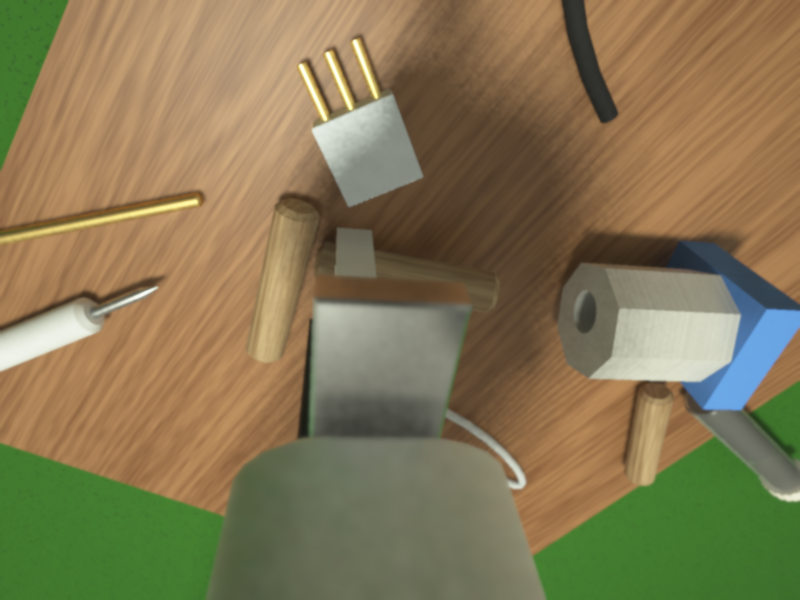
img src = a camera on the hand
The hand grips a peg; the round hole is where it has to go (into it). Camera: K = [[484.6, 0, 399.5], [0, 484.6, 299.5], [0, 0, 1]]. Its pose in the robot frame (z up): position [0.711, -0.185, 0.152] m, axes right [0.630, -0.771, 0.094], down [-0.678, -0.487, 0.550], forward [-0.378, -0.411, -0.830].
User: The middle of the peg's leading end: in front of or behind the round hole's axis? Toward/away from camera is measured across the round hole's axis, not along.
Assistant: behind

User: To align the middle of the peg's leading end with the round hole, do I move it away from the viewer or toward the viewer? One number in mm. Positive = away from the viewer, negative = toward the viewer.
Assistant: -3.7

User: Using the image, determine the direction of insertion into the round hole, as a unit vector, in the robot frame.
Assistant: [0.53, -0.85, 0.00]

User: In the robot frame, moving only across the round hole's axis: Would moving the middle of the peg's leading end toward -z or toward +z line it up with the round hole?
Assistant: +z

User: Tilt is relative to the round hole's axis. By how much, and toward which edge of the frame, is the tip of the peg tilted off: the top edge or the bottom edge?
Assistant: 7° toward the bottom edge

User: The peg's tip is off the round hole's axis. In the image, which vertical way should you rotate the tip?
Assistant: Up

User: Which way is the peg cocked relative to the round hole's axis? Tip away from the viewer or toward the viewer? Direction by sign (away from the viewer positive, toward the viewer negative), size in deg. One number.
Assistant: -7

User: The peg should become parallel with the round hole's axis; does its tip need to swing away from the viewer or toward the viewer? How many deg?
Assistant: away, 7 degrees

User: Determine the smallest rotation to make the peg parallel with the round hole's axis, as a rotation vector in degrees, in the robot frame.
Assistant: [8, 5, 2]

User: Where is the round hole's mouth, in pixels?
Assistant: (584, 312)

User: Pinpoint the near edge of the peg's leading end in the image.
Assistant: (498, 293)

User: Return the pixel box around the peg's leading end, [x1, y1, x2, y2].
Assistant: [491, 278, 499, 307]

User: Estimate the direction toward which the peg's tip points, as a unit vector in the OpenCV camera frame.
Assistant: [0.98, 0.18, 0.02]

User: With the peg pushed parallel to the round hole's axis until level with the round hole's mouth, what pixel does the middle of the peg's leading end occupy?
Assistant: (579, 297)
